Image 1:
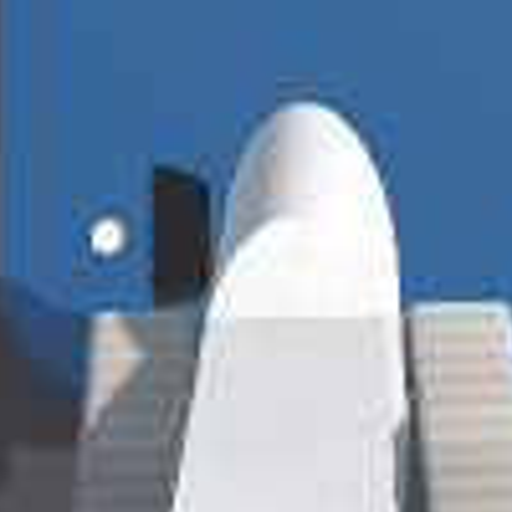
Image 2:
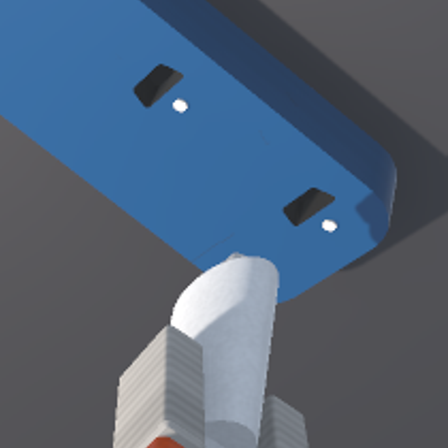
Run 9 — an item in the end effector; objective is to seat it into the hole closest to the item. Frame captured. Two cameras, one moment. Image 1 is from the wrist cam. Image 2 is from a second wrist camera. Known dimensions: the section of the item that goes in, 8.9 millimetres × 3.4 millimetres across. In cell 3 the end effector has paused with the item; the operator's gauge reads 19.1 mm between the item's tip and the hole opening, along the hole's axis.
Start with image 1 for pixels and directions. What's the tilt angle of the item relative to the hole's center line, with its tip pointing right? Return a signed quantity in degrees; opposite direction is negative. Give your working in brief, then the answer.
Tip at [311, 252]
30 mm back along its center line: [302, 415]
If it were straight, that would be at [333, 353]
The difference has a component of 31.2 px left
At about 20.95 px/mm, that's 31.2 / 20.95 = 1.5 mm
Its rear end leans asin(1.5 / 30) = 3° that way, so its tip points right
Answer: 3

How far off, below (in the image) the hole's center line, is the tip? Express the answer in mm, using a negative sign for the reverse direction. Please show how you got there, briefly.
Tip at [311, 252], hole at [179, 236]
Gap along the axis ≈ 19.1 mm
Pushed straight in, it lands at [301, 205]
Its miss has a component of 31.7 px toward the top of the picture
Scale that way ≈ 15.41 px/mm
Offset = 31.7 / 15.41 = 2.1 mm
Answer: -2.1

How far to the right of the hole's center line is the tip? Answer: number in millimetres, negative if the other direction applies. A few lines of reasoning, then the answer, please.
Tip at [311, 252], hole at [179, 236]
Gap along the axis ≈ 19.1 mm
Pushed straight in, it lands at [301, 205]
Its miss has a component of 121.9 px right
Scale that way ≈ 15.08 px/mm
Offset = 121.9 / 15.08 = 8.1 mm
Answer: 8.1

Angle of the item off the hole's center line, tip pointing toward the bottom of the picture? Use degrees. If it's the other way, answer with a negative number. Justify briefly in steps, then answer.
Tip at [311, 252]
30 mm back along its center line: [302, 415]
If it were straight, that would be at [333, 353]
The difference has a component of 63.2 px toward the bottom of the picture
At about 21.53 px/mm, that's 63.2 / 21.53 = 2.9 mm
Its rear end leans asin(2.9 / 30) = 6° that way, so its tip points toward the top of the picture
Answer: -6
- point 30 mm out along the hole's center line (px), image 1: [171, 321]
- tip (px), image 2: [229, 270]
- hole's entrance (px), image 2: [306, 205]
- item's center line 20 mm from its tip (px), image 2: [208, 384]
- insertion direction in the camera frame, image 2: [0.29, -0.56, 0.78]
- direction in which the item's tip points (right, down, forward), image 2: [0.19, -0.53, 0.83]
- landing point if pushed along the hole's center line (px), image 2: [258, 180]

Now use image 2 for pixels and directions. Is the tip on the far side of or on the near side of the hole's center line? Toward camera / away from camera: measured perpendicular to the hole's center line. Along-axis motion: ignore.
near side
